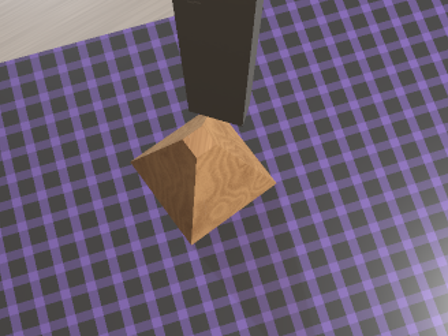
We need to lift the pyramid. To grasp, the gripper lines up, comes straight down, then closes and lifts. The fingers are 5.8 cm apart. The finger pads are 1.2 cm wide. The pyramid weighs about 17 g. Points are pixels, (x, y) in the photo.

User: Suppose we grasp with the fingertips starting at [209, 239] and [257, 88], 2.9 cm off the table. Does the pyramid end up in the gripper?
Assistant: No
